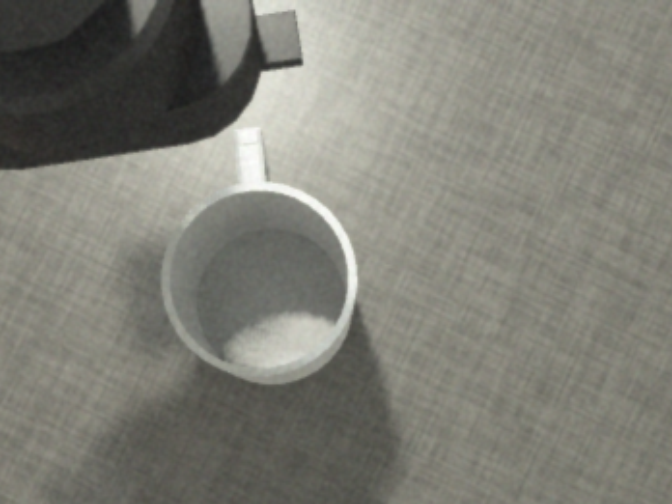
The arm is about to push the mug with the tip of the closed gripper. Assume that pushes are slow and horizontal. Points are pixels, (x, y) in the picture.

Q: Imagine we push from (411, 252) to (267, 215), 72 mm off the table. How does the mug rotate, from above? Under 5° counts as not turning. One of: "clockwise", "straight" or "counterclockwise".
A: counterclockwise

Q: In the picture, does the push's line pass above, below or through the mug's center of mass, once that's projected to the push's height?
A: Above it

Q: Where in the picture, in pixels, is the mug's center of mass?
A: (266, 281)
